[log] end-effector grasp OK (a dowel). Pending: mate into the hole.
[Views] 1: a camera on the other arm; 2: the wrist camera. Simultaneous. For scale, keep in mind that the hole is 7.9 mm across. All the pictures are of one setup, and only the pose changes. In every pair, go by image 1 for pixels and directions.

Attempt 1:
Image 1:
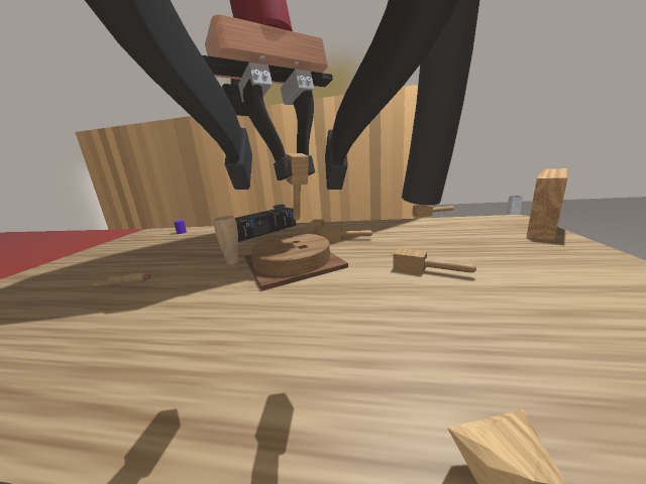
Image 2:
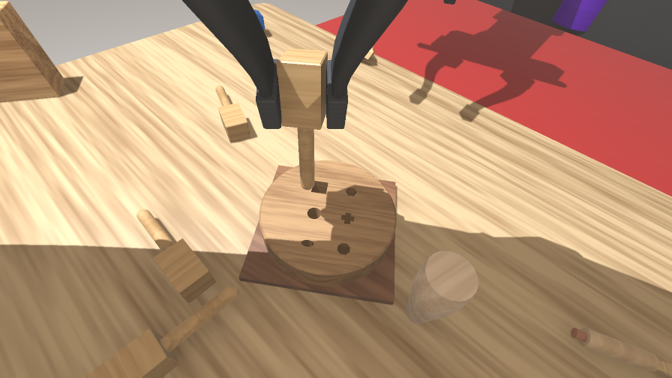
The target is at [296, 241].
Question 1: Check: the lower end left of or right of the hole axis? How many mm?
3.1 mm right
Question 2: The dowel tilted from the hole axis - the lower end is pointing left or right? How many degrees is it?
6 deg left
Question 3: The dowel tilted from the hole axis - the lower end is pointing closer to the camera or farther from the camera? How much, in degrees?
9 deg farther
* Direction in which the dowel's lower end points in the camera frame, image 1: [-0.04, 0.89, 0.45]

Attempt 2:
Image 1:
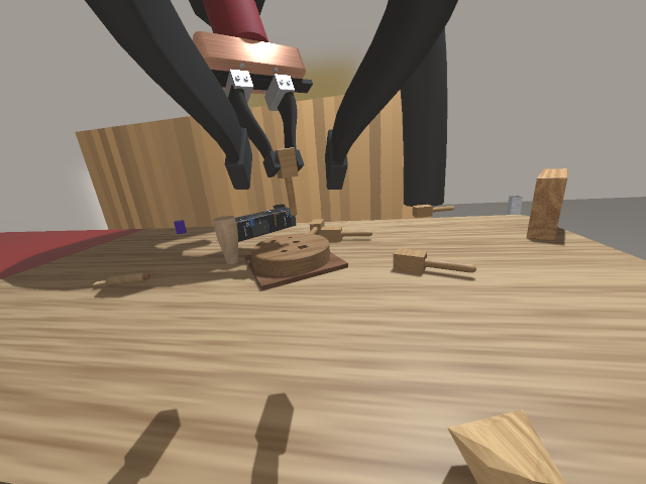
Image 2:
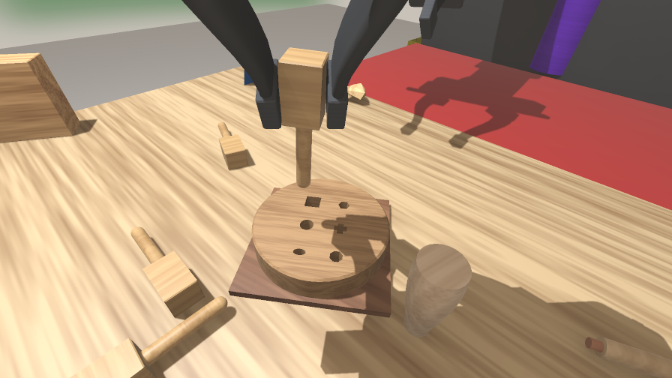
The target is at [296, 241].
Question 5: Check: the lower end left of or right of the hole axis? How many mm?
1.3 mm right
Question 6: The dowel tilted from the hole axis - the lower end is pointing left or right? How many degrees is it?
3 deg right
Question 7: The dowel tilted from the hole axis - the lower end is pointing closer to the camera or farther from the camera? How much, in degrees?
0 deg
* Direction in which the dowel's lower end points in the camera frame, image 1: [0.13, 0.94, 0.31]

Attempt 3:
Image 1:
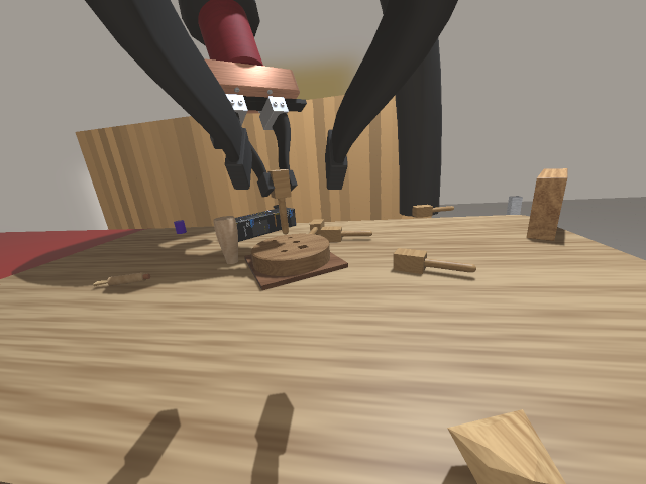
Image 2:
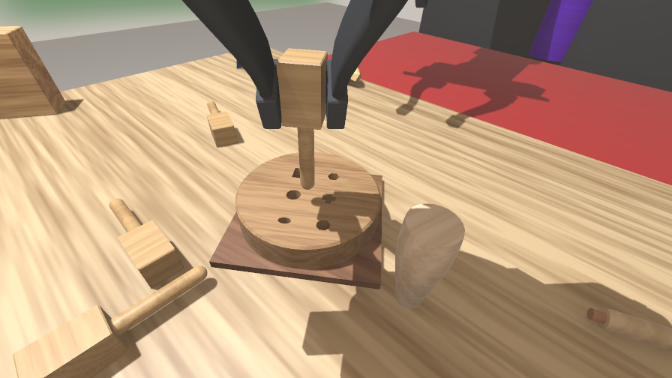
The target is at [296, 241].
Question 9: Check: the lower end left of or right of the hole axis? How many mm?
9.7 mm left
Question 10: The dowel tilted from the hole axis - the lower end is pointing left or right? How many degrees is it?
0 deg
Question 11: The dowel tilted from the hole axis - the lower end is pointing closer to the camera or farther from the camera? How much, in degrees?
0 deg
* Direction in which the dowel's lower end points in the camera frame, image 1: [0.08, 0.95, 0.31]

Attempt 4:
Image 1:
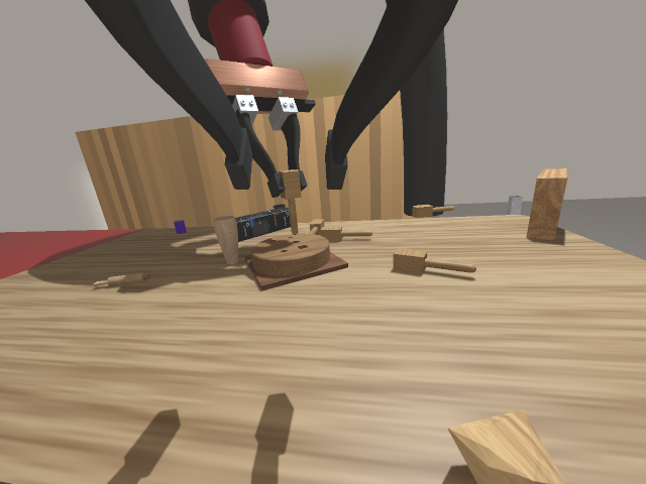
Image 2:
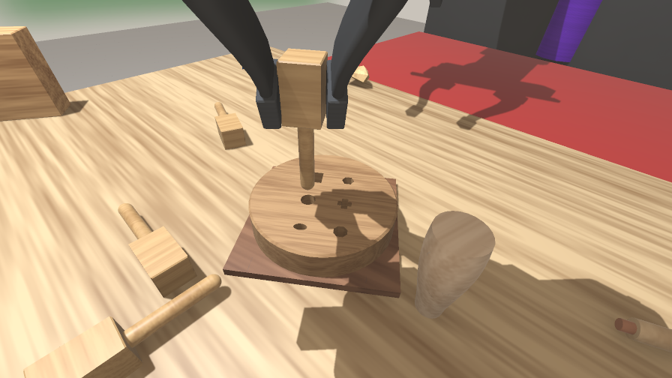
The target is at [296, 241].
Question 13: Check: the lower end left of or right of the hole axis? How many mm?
0.0 mm
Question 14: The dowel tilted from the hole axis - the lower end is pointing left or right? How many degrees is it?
0 deg
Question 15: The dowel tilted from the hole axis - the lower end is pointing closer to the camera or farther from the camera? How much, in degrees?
0 deg
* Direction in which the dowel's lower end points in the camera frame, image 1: [0.08, 0.95, 0.31]

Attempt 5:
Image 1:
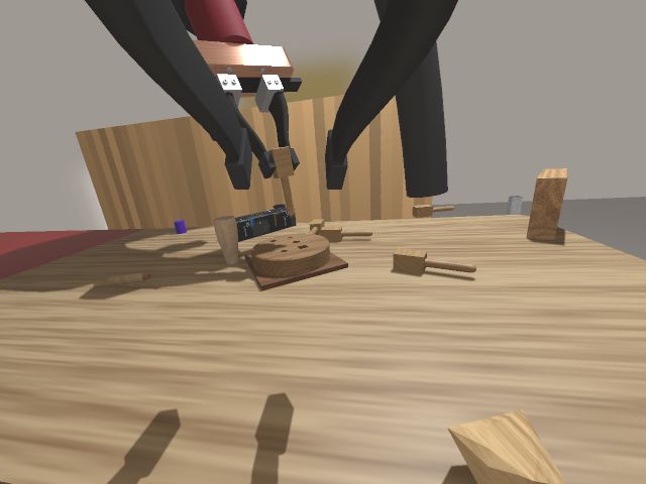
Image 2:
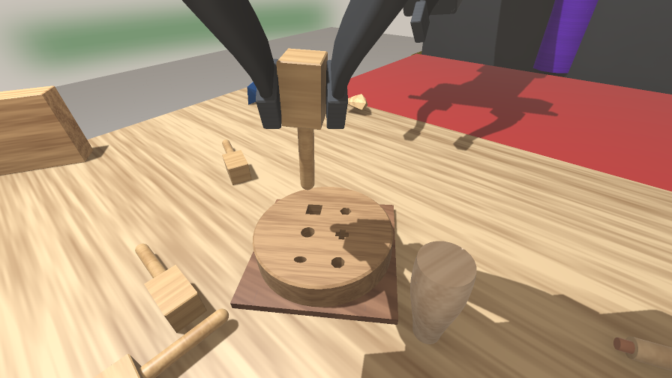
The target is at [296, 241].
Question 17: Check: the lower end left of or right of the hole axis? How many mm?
1.0 mm left
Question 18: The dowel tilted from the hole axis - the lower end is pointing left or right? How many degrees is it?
5 deg right
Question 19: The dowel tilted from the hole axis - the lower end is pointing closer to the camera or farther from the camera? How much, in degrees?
1 deg closer
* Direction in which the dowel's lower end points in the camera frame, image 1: [0.17, 0.94, 0.30]

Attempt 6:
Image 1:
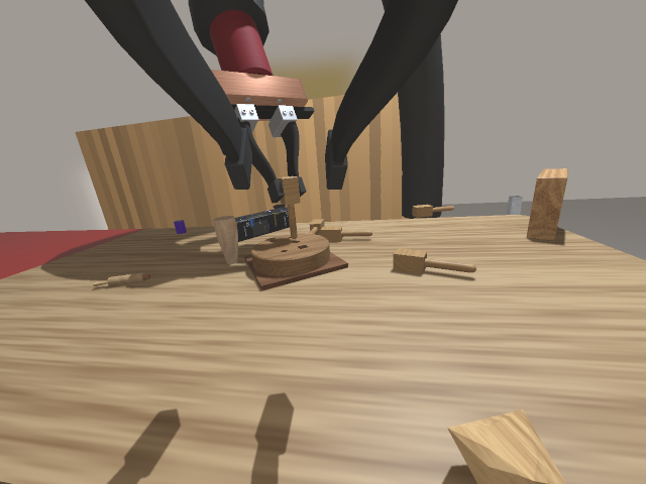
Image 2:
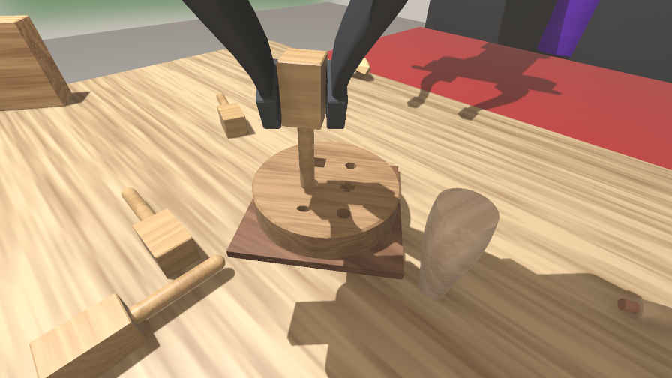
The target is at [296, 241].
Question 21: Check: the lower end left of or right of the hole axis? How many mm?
1.3 mm left
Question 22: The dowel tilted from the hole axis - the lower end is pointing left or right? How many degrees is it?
0 deg
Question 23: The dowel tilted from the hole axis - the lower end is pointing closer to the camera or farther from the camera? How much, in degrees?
0 deg
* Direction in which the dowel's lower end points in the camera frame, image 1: [0.08, 0.95, 0.31]
